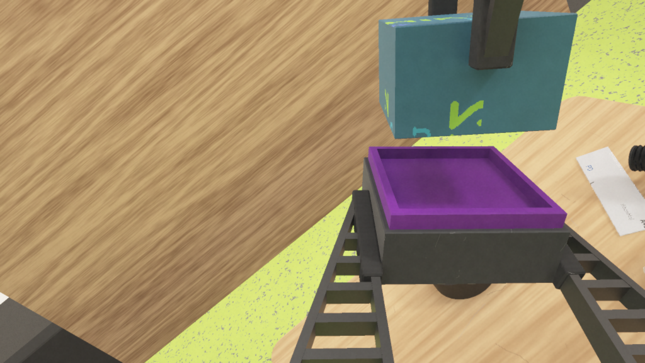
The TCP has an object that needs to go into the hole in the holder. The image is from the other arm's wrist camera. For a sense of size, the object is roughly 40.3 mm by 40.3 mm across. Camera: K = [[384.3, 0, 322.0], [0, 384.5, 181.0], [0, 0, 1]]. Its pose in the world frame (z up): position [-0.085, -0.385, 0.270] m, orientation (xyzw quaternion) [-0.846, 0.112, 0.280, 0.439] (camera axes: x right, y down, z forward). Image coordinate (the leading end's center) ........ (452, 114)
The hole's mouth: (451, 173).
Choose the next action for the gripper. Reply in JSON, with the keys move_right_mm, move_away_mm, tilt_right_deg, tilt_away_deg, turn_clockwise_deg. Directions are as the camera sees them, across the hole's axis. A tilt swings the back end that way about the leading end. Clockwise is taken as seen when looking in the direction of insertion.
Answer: {"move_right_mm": 2.7, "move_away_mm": 1.0, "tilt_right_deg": 5, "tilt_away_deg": -1, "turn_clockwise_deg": -3}
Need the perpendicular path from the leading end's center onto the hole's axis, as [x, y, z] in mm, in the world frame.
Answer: [2.3, 0.2, -1.6]
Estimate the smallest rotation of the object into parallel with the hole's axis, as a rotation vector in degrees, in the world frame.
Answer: [2, 4, -2]
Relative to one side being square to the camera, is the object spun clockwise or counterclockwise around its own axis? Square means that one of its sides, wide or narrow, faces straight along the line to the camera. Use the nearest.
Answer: counterclockwise
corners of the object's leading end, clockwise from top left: (379, 102), (496, 95), (555, 130), (394, 139)
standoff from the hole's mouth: 0.0201 m
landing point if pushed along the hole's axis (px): (443, 173)
